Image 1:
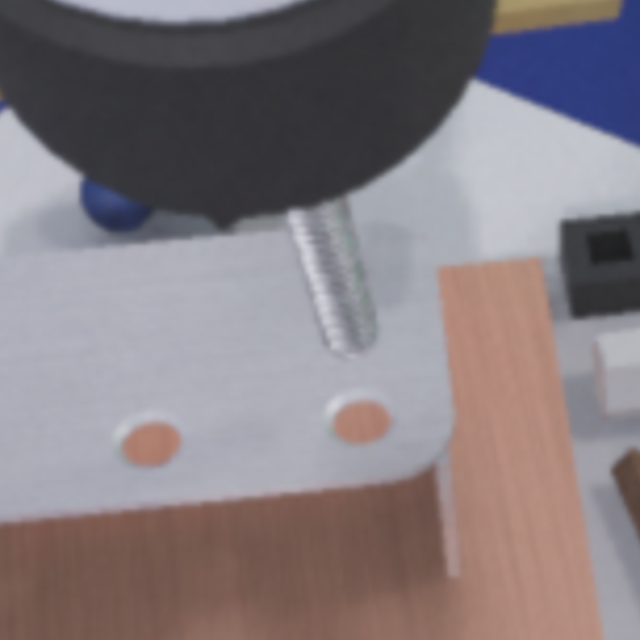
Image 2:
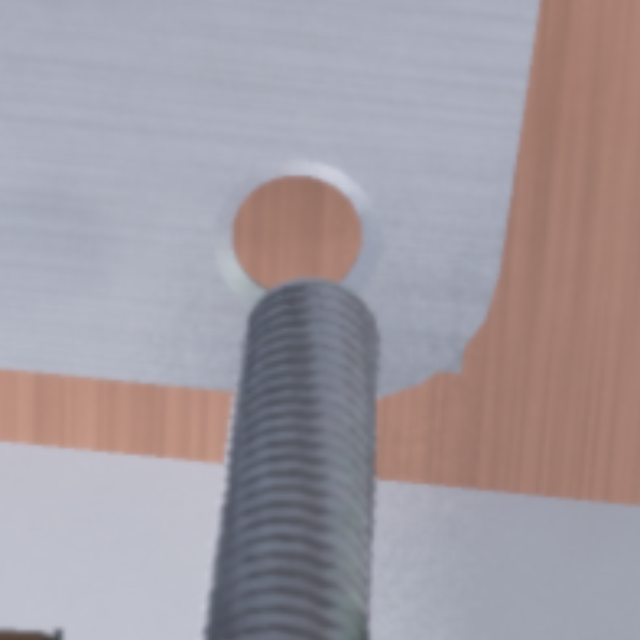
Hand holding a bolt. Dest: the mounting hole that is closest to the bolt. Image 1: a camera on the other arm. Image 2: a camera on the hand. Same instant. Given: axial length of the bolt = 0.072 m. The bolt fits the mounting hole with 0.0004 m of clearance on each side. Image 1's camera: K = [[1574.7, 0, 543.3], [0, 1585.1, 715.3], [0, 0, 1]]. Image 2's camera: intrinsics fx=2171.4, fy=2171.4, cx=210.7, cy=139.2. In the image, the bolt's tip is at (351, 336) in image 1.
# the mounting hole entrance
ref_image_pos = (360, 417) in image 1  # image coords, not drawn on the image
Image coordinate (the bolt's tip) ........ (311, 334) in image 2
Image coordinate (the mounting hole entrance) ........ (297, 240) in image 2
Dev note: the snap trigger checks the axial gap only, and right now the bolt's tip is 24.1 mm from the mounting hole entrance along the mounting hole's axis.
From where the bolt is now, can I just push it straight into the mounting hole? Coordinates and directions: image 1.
Not yet. Swing the bolt's rear end 3.5° to the right and 7.3° away from the viewer, pivoting on its tip. Move the bolt 0.9 mm to the left. Then guide it straight in.
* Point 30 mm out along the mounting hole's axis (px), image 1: (343, 316)
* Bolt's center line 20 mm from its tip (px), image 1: (334, 272)
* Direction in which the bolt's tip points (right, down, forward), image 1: [0.05, 0.38, 0.92]
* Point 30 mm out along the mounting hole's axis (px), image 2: (302, 362)
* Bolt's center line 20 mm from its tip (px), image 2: (300, 459)
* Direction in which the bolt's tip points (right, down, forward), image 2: [0.09, -0.41, 0.91]
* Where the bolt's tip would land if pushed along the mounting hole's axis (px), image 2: (306, 239)
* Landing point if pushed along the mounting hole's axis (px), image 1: (364, 416)
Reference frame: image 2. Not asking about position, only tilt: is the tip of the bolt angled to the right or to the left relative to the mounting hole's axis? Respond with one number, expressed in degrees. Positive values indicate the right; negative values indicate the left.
4.1
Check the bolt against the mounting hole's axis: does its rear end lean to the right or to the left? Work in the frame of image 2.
Left
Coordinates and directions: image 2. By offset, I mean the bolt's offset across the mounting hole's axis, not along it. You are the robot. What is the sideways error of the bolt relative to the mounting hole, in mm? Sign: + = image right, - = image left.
+0.9 mm
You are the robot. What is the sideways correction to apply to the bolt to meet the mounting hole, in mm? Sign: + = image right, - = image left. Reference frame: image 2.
-0.9 mm
